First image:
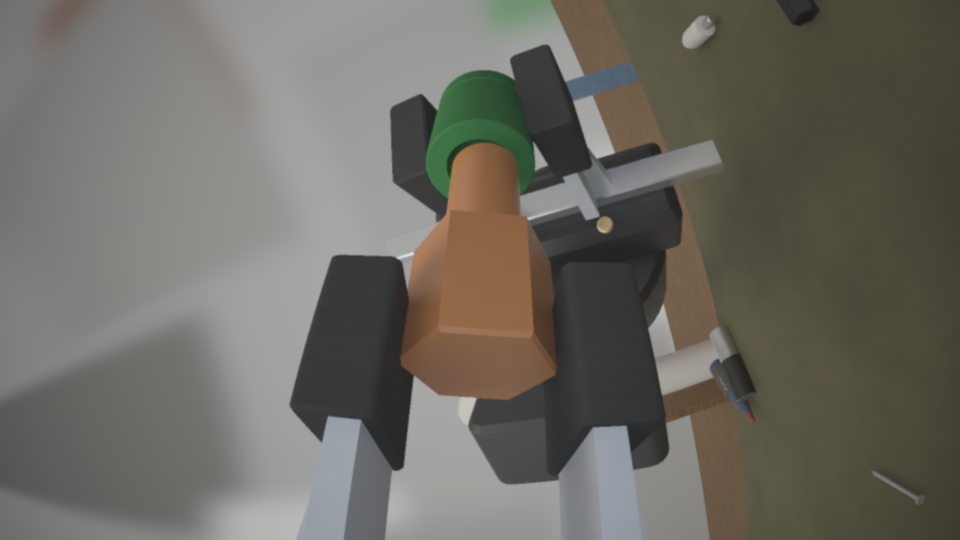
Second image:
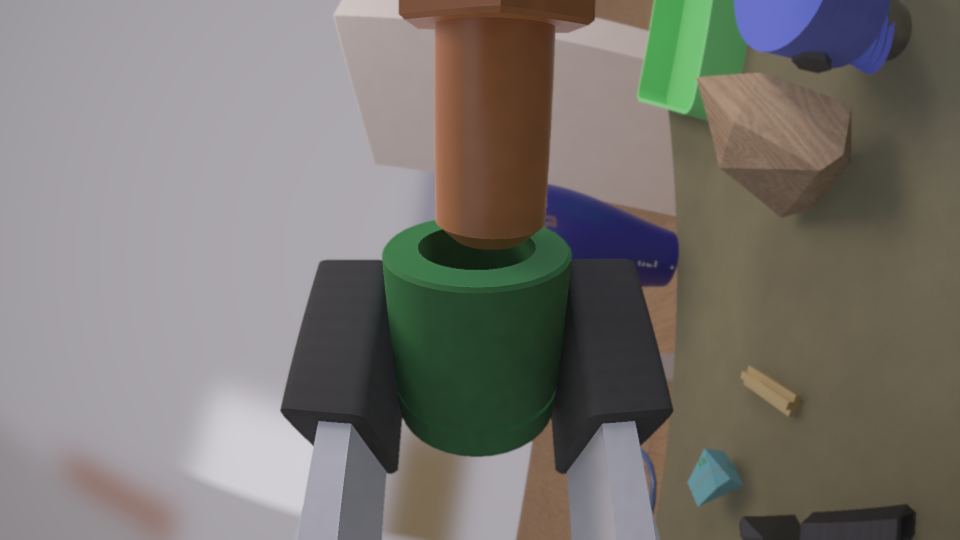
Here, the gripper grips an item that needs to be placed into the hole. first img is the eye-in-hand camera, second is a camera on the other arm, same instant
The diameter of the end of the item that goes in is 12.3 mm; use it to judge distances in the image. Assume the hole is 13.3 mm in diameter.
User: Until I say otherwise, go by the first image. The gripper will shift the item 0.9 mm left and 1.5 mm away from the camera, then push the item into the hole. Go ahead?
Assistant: Yes. It's already straight, so go ahead.
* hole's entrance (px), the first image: (480, 167)
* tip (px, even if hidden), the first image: (485, 164)
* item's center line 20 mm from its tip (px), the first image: (483, 239)
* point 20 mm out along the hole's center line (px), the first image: (474, 241)
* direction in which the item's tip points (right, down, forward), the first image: [0.03, -0.74, 0.67]
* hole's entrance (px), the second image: (476, 244)
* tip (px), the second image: (489, 235)
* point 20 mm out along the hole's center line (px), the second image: (476, 62)
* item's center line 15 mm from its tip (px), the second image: (493, 102)
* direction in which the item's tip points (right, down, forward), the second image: [-0.02, 0.91, 0.41]
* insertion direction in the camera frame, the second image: [0.00, 0.92, 0.40]
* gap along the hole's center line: 0.8 mm
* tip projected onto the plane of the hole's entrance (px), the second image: (489, 241)
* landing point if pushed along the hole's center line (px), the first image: (485, 161)
